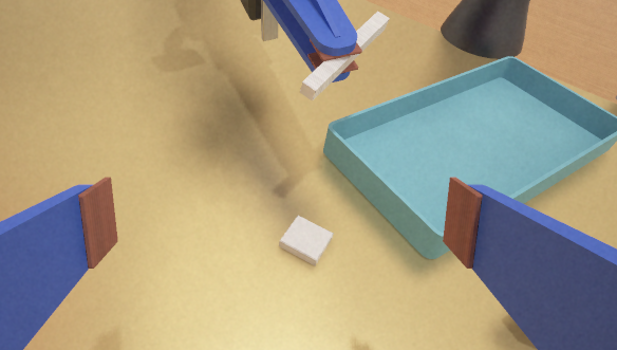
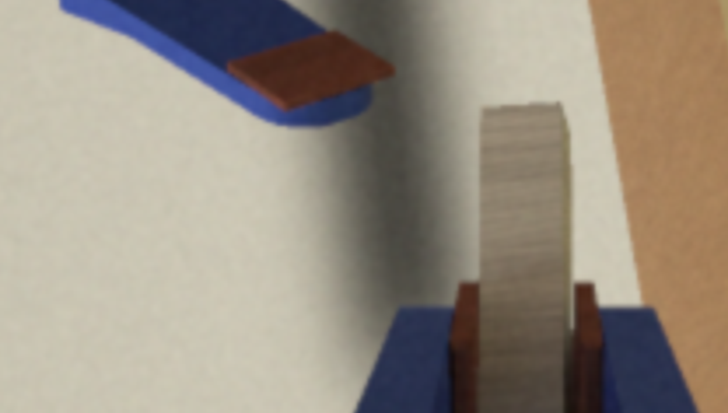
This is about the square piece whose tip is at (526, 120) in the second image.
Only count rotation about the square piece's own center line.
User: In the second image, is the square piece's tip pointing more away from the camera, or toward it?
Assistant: away

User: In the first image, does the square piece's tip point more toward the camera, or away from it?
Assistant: toward

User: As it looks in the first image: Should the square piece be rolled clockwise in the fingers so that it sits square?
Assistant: no
